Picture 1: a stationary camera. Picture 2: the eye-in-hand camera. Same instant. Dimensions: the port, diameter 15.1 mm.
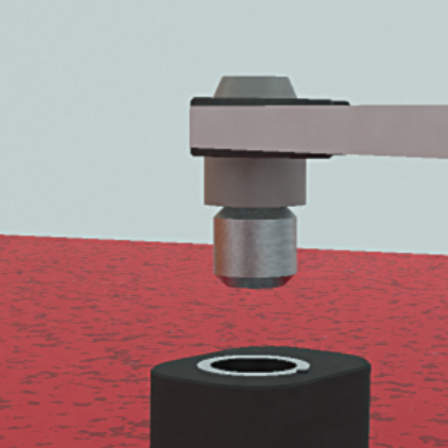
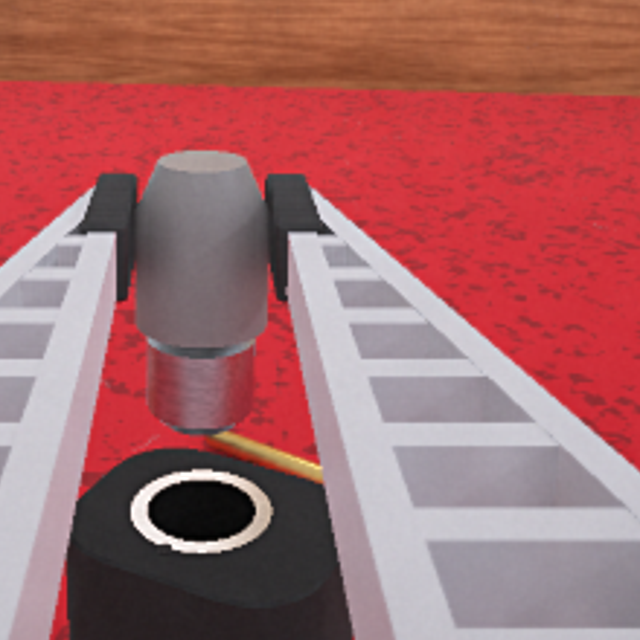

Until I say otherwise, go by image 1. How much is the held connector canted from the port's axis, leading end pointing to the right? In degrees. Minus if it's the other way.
1
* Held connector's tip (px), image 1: [255, 285]
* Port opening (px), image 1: [253, 365]
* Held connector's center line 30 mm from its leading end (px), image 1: [255, 111]
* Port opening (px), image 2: [201, 509]
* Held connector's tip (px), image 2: [200, 417]
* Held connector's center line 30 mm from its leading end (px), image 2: [202, 204]
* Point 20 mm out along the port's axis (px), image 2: [201, 376]
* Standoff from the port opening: 0.0140 m
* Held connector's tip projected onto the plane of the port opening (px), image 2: [200, 509]
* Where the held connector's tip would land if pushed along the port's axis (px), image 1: [253, 365]
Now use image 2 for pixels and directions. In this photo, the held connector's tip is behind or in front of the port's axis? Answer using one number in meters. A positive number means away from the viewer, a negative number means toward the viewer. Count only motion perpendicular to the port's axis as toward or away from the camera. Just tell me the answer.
0.0000
